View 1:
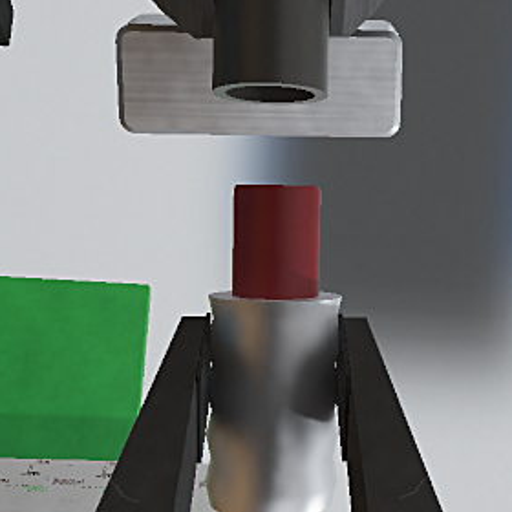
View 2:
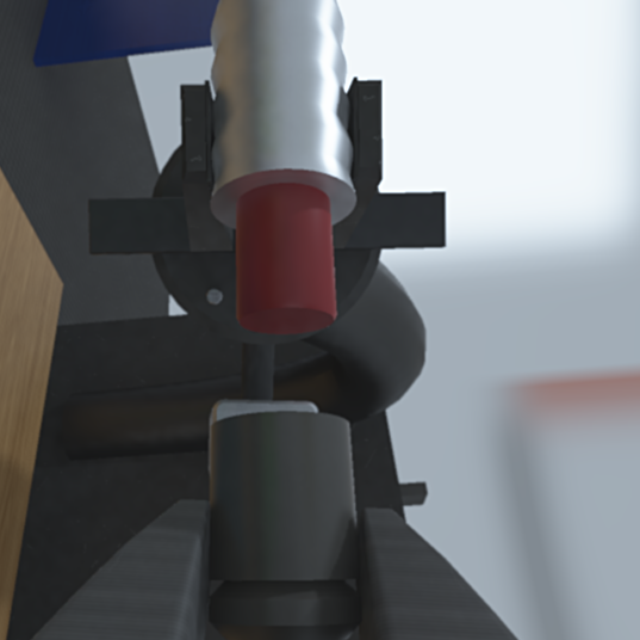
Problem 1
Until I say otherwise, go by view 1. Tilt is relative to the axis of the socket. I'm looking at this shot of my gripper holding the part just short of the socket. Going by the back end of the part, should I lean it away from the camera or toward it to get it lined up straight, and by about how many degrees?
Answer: Toward the camera, 5°
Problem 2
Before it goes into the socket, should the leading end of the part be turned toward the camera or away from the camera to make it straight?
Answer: away
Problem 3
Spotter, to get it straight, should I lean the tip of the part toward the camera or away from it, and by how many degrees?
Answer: Away from the camera, 5°
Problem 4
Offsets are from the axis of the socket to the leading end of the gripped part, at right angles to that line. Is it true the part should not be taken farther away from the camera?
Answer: Yes
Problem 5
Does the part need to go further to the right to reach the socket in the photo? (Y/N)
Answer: N
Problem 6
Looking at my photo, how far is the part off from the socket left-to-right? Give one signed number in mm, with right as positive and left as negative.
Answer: +1.3 mm
